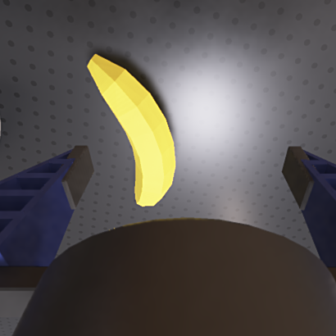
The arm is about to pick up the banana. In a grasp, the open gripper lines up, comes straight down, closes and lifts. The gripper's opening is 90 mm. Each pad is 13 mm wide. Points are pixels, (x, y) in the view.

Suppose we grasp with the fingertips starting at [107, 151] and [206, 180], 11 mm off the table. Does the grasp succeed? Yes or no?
Yes
